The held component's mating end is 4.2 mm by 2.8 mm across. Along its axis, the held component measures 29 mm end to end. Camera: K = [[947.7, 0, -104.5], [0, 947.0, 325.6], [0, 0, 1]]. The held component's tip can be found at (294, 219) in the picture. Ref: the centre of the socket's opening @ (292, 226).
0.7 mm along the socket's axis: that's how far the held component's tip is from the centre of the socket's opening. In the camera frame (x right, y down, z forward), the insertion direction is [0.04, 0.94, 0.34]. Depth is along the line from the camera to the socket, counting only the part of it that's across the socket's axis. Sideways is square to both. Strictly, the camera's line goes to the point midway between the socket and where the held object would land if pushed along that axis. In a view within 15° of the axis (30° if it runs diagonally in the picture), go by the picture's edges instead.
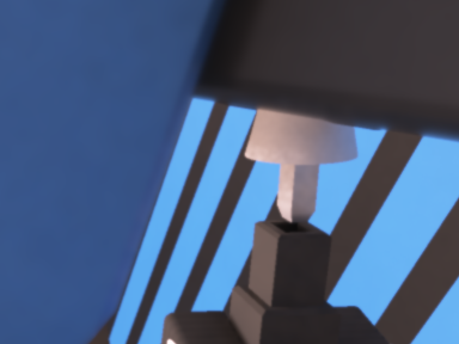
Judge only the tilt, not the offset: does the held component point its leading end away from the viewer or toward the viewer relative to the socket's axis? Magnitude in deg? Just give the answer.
0°

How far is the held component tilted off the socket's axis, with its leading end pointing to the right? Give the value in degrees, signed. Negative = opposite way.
+1

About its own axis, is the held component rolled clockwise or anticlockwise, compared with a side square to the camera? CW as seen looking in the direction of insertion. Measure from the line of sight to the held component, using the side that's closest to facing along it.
Anticlockwise
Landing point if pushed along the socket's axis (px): (294, 225)

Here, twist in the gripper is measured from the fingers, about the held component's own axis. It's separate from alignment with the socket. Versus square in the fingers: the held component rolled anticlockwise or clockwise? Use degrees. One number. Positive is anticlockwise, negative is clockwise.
-21
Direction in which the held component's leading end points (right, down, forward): [0.06, 0.94, 0.33]
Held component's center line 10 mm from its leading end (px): (302, 132)

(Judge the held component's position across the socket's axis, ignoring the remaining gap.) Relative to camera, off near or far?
Far

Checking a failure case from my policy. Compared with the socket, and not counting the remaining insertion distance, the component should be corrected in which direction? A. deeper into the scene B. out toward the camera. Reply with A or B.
B
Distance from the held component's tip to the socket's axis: 1 mm
